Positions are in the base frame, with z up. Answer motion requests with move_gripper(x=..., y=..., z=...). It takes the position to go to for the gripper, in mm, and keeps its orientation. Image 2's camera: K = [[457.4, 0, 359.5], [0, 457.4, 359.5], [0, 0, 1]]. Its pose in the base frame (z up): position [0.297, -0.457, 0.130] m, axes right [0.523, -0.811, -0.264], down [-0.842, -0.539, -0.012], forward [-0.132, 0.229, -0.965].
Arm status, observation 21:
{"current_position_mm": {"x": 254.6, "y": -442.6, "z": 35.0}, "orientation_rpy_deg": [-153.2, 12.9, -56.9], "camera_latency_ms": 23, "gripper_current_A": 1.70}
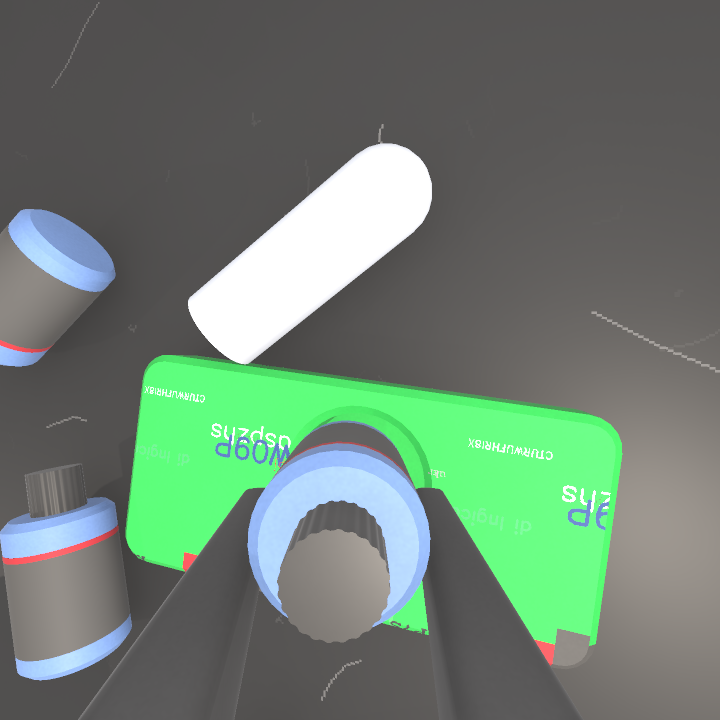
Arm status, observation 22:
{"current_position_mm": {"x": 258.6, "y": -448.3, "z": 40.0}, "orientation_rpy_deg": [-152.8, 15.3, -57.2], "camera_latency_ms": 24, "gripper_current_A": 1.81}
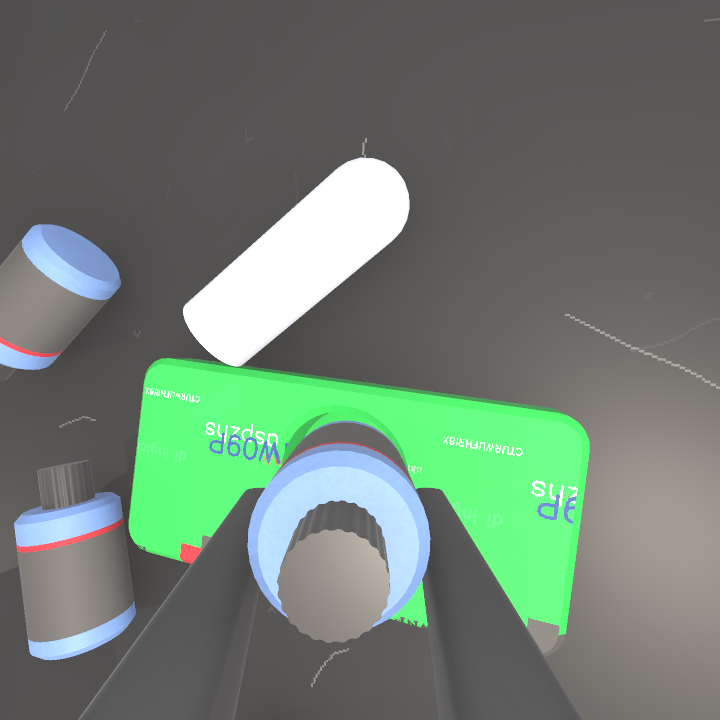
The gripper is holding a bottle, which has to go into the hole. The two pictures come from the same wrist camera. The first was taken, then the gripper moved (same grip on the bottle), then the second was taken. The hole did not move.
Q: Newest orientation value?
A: [-152.8, 15.3, -57.2]

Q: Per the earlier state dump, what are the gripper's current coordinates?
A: {"x": 258.6, "y": -448.3, "z": 40.0}
